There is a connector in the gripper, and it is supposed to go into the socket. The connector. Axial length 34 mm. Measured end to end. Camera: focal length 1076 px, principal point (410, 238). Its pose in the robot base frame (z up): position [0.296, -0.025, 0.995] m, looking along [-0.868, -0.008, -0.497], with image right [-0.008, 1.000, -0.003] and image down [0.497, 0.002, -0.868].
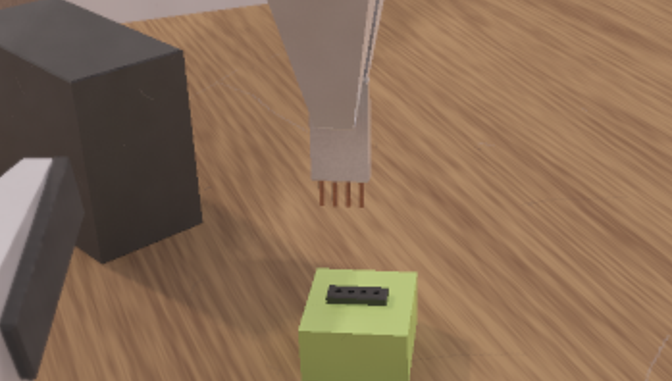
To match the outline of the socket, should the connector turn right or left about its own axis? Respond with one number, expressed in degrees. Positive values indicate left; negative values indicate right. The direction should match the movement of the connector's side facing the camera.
-2
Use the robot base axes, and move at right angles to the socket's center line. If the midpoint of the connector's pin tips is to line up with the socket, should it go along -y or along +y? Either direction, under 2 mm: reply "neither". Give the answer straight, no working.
+y
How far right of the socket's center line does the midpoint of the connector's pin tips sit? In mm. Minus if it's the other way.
-3.4
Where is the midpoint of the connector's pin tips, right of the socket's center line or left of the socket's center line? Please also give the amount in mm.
Left, 3.4 mm
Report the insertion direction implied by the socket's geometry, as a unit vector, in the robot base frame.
[0.00, 0.00, -1.00]
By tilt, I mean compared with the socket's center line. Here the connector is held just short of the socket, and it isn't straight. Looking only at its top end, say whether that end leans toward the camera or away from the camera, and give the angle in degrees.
Away from the camera, 8°
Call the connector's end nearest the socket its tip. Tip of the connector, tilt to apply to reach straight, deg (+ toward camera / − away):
-8°
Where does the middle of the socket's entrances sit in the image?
(357, 291)
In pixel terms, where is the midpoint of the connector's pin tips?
(341, 206)
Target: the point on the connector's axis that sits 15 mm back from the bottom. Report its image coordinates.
(340, 151)
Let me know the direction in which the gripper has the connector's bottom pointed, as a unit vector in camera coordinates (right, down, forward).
[0.00, 0.93, 0.37]
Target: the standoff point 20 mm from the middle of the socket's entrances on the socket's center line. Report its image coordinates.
(355, 228)
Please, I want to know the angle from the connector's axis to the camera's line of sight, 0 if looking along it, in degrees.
70 deg
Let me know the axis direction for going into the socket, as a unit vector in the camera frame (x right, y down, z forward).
[0.00, 0.87, 0.50]
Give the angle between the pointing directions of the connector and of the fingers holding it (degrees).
8 deg
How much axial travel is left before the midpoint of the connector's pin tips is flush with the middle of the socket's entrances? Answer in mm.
26.4 mm
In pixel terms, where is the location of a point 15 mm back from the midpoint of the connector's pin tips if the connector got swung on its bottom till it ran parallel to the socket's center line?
(339, 154)
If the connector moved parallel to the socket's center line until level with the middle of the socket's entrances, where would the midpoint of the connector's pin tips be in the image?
(345, 290)
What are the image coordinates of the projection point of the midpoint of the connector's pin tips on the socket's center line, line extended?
(354, 206)
